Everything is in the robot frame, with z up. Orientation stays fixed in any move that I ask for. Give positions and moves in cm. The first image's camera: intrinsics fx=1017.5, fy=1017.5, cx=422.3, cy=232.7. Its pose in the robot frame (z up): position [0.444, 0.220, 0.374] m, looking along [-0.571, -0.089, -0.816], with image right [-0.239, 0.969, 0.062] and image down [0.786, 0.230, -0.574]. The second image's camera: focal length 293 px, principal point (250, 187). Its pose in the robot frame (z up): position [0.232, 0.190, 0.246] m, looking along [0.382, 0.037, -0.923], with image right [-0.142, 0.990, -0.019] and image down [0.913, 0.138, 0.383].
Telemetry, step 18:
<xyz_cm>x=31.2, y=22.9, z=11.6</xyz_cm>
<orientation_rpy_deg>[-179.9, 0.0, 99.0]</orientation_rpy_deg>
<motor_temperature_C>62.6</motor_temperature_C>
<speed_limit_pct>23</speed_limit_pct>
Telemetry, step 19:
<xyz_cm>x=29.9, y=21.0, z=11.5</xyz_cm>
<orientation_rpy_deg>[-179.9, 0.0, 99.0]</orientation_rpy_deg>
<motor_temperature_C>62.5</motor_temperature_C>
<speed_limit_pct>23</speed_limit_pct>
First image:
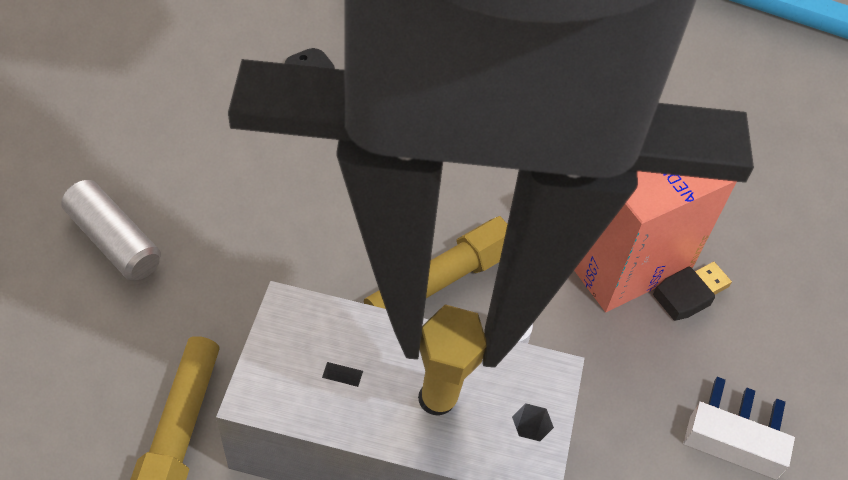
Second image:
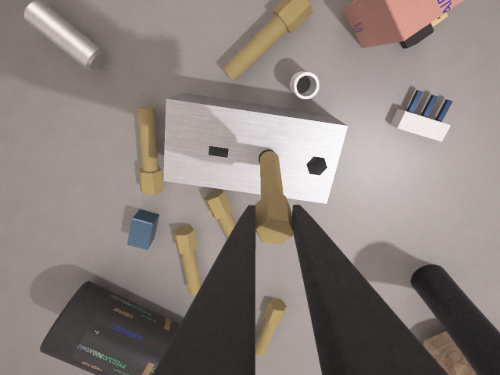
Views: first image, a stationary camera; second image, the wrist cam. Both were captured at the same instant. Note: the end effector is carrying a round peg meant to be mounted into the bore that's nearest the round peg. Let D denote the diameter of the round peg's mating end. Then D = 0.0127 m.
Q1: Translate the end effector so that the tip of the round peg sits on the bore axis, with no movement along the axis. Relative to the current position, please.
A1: x=0.1, y=-0.1, z=0.0
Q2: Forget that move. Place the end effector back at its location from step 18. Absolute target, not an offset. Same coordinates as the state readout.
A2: x=31.2, y=22.9, z=11.6
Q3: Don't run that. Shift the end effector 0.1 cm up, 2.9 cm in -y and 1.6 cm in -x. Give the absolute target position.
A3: x=28.3, y=18.1, z=11.6
